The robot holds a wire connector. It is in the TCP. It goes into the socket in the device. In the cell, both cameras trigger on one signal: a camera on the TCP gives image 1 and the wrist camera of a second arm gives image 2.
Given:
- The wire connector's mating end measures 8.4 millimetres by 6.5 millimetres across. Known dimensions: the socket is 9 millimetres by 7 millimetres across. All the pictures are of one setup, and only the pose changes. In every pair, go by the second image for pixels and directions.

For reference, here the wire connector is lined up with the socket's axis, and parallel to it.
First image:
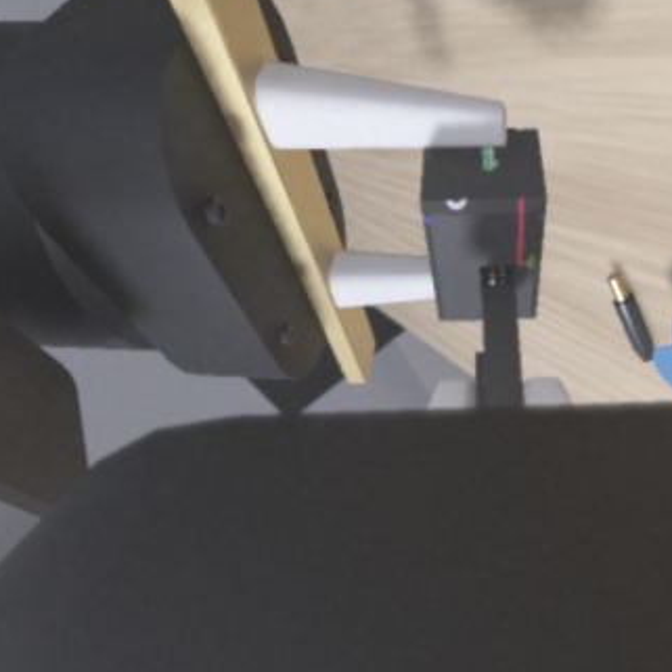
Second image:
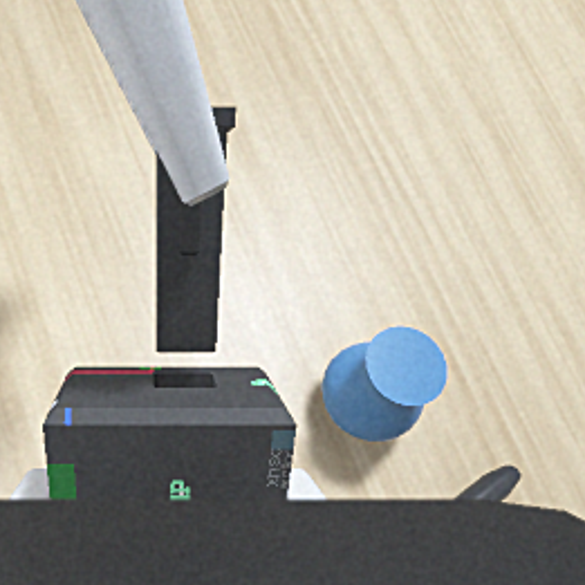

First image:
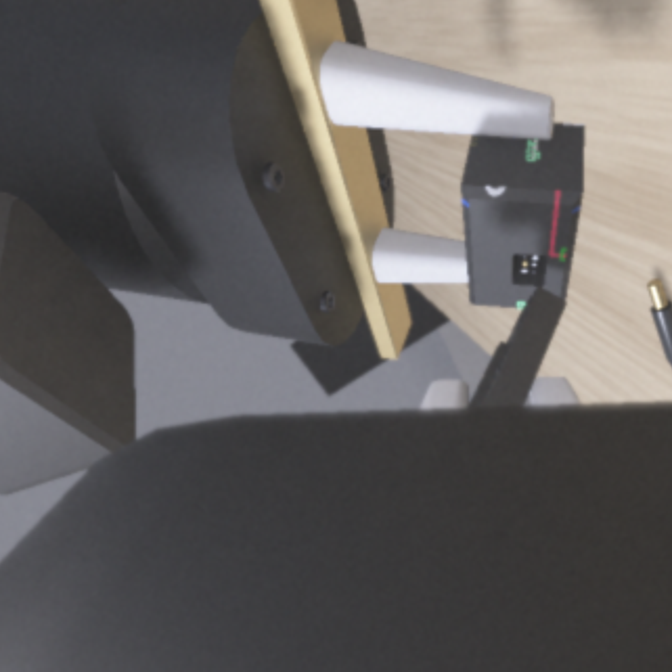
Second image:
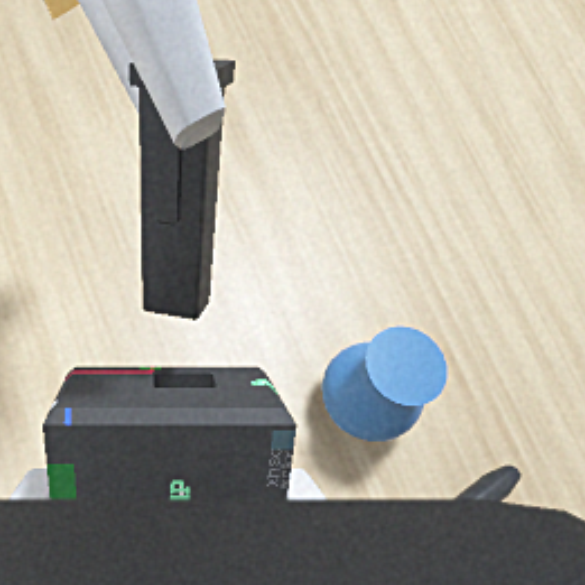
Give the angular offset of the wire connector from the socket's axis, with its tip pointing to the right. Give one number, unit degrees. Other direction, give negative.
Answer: -1
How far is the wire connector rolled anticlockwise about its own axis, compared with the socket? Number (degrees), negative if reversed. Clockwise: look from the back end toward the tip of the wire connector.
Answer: -20

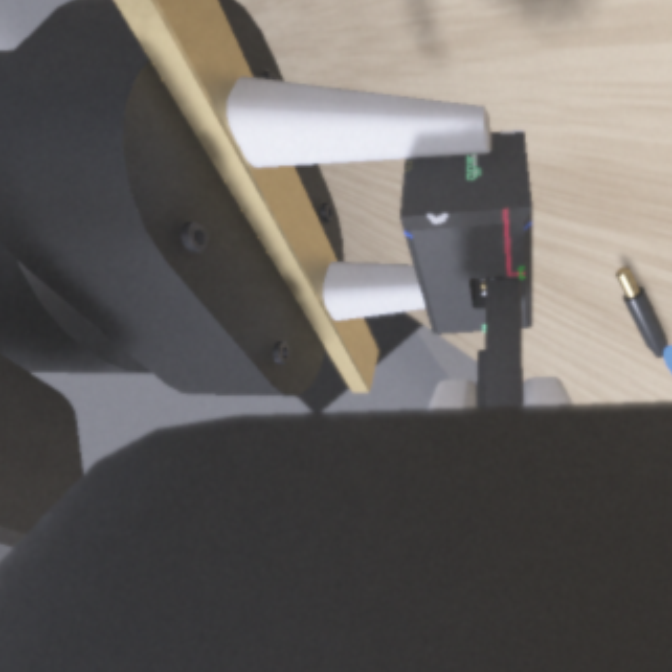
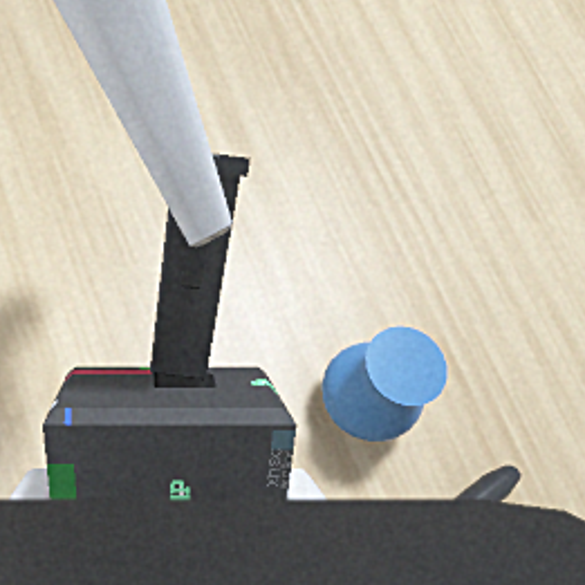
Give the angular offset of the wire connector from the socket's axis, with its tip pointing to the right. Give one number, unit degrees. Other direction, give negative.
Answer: -7
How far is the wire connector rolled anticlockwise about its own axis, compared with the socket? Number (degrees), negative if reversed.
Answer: -2

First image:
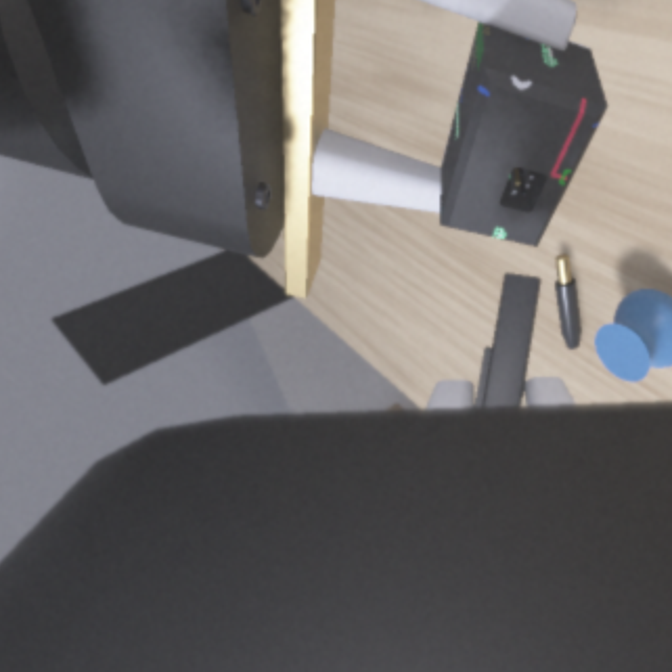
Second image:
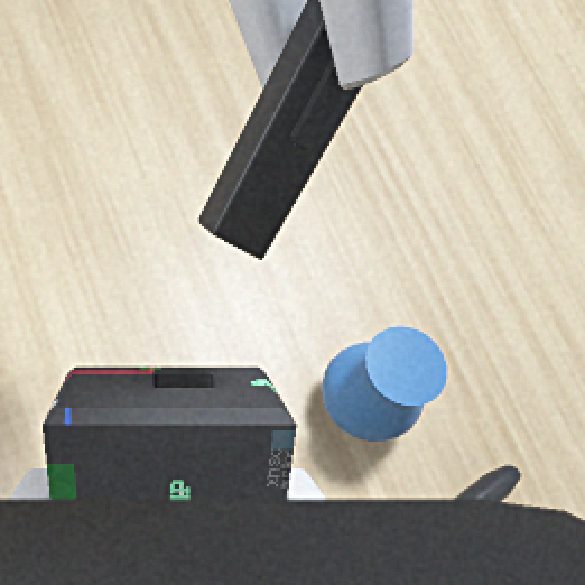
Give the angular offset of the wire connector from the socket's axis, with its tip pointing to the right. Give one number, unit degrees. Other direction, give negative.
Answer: -27
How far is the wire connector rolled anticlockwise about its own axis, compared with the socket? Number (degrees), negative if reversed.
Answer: 18

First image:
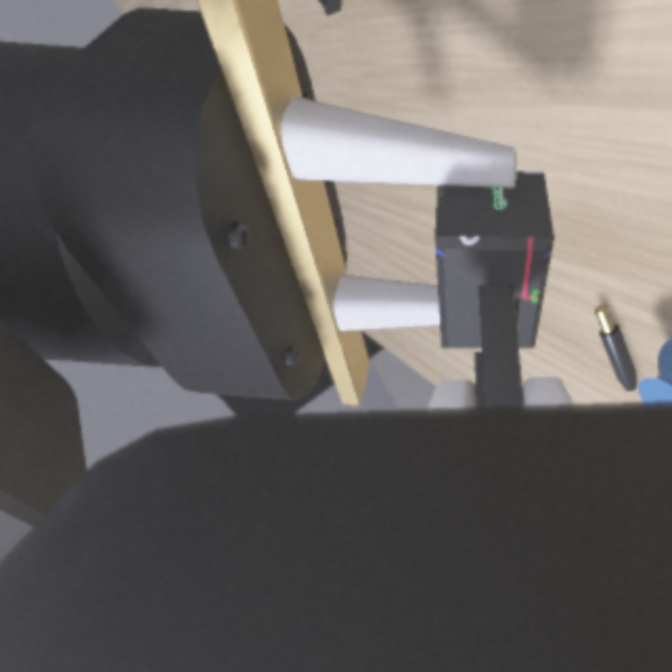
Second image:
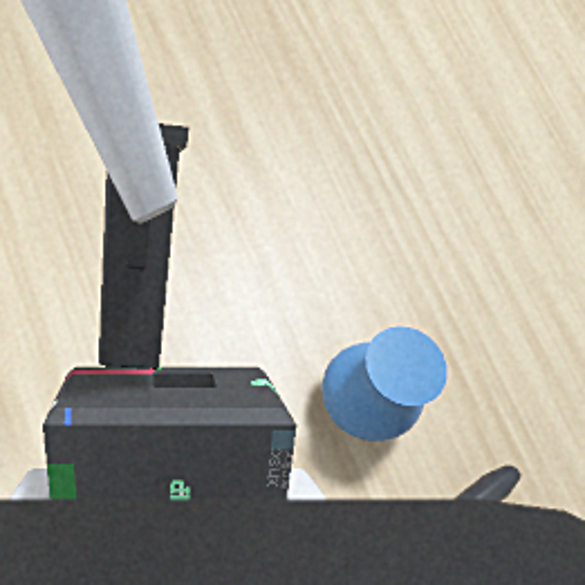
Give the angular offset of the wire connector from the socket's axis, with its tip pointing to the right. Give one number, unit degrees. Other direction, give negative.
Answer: -5
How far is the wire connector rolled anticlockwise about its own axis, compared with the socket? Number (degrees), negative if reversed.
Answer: 3

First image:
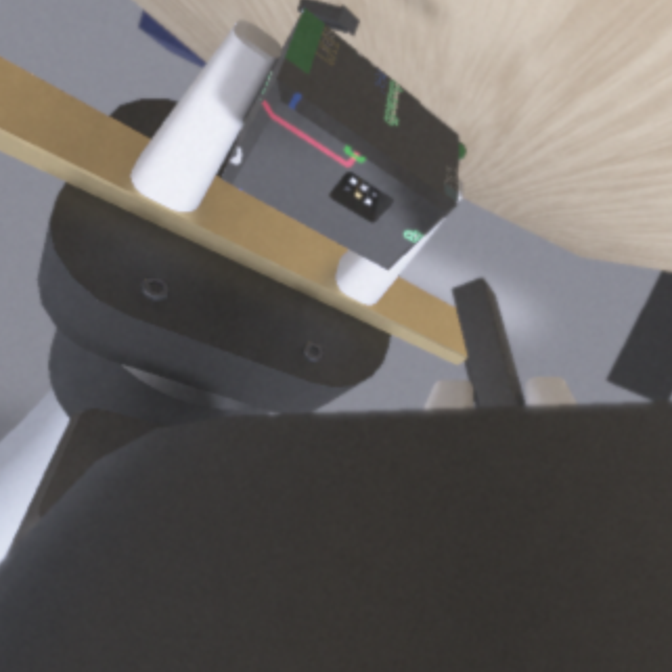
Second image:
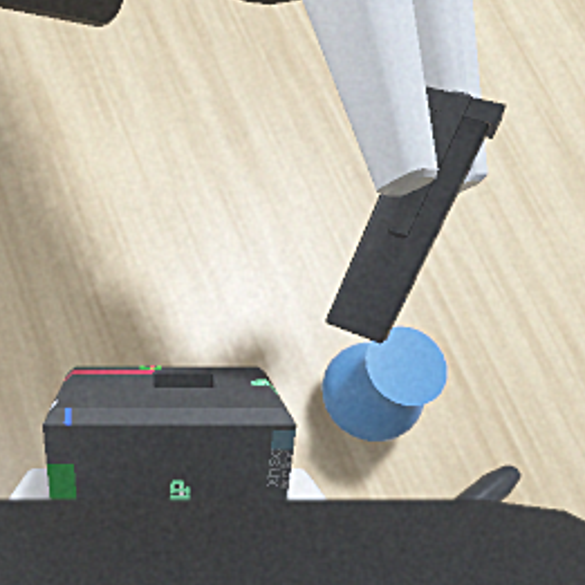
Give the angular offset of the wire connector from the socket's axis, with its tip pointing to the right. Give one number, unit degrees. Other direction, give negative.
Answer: -16
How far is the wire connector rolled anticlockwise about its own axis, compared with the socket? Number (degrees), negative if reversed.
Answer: -28
